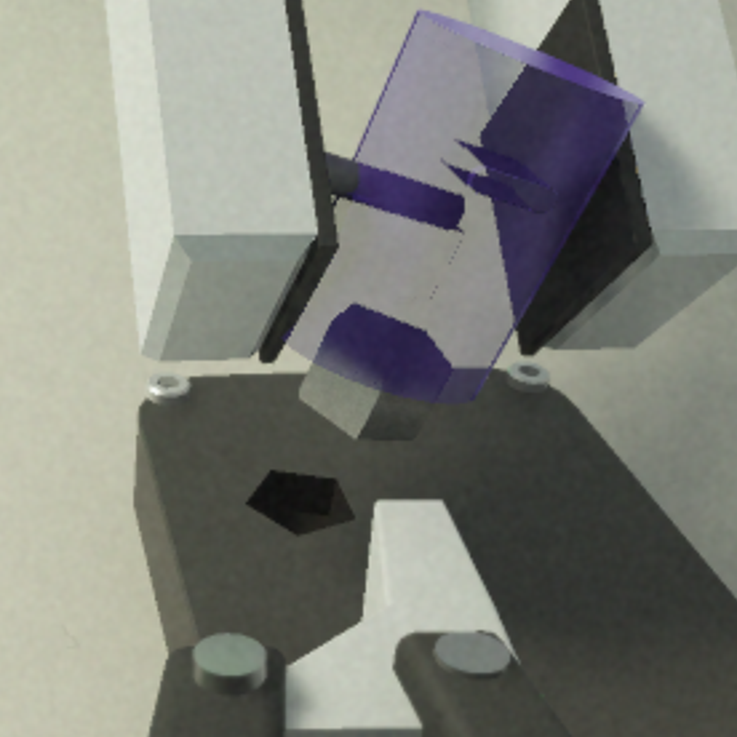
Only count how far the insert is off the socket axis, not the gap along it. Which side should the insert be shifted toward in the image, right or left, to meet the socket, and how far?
Left, 4.3 mm

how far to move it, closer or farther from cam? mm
farther, 11.4 mm

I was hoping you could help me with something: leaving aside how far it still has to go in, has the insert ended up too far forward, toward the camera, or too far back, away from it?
forward

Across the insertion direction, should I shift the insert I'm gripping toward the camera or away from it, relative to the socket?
I should shift it away from the camera.

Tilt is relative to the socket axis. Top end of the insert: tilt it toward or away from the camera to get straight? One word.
toward

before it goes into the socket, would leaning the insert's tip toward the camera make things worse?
yes

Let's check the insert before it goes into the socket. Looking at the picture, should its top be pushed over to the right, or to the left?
Left
